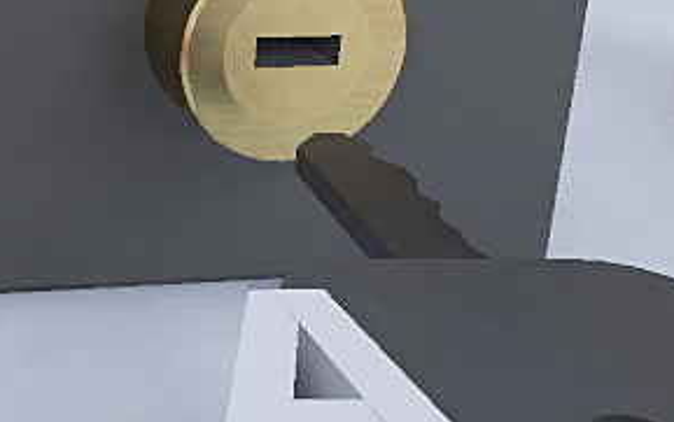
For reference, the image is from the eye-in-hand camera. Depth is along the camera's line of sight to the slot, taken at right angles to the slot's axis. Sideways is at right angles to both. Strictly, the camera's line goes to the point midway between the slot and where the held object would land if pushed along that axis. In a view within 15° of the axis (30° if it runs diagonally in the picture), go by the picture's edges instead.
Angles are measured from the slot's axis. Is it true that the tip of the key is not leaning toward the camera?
Yes
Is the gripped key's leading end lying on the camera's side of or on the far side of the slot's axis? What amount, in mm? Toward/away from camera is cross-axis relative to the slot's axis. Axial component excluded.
far side, 3.2 mm
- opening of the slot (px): [297, 51]
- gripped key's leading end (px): [327, 145]
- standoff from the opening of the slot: 6.7 mm
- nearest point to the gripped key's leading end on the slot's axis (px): [335, 76]
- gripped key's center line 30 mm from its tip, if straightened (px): [561, 324]
